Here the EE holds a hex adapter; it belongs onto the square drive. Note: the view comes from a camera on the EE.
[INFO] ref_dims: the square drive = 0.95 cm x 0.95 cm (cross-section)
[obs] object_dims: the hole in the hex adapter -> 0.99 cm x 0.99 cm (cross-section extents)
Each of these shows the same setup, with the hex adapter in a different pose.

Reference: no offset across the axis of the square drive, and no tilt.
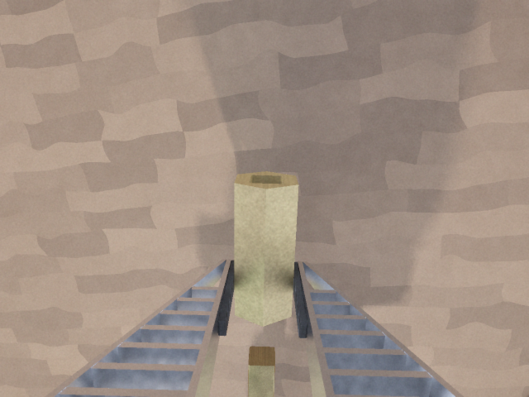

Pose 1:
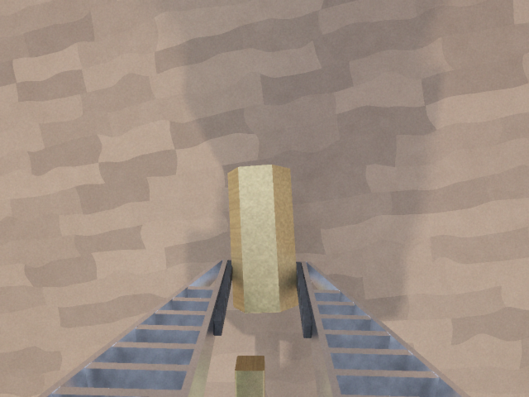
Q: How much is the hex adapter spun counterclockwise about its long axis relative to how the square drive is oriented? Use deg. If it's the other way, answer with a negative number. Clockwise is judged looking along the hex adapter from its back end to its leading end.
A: 24

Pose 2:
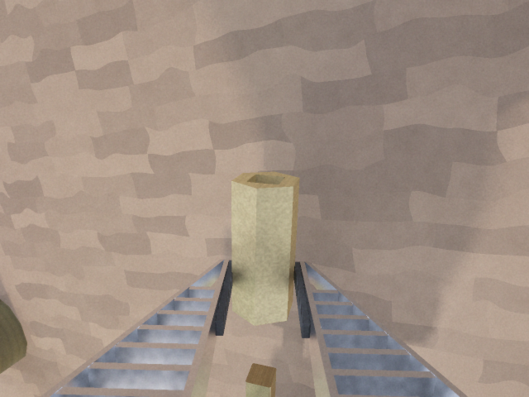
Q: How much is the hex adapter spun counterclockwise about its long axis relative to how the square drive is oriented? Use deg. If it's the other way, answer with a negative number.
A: 0

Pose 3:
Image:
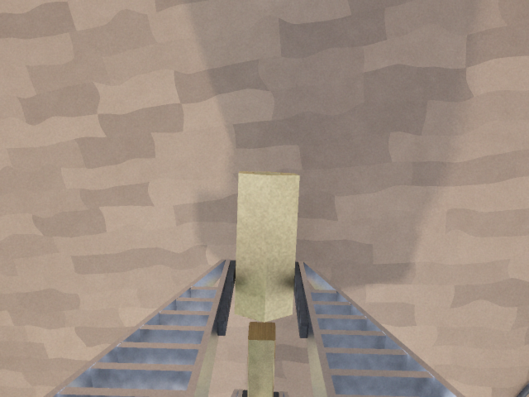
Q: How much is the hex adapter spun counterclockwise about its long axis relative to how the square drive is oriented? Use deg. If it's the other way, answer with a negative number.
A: 3

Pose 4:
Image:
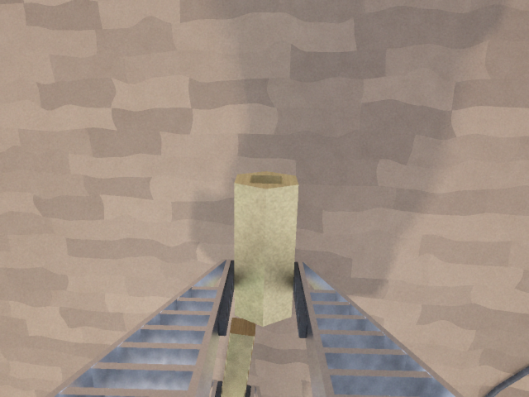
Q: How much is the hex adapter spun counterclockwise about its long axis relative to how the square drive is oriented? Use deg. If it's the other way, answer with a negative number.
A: 0

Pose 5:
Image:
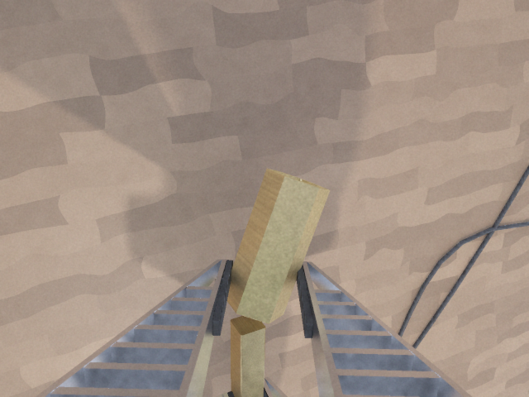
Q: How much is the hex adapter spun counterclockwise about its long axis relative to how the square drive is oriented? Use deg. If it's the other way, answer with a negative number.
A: 1

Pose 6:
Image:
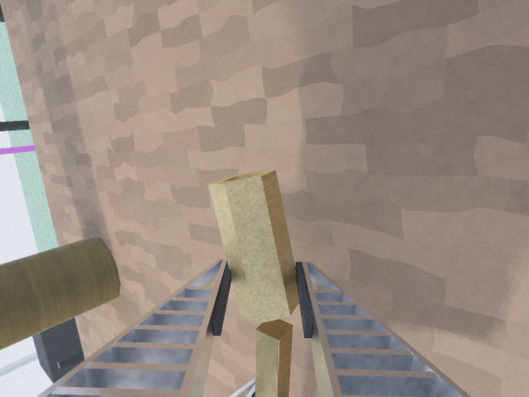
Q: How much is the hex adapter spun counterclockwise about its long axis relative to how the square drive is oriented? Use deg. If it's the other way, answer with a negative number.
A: 9

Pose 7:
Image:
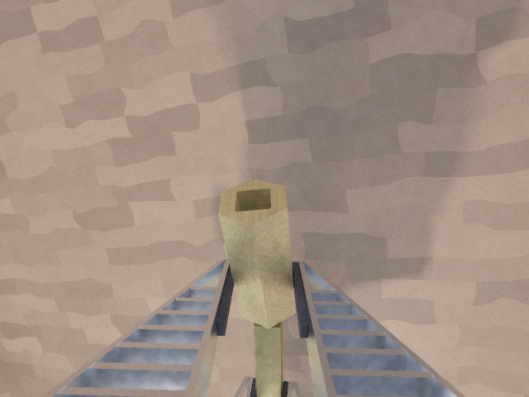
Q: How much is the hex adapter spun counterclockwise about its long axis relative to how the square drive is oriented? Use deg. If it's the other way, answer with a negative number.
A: 7
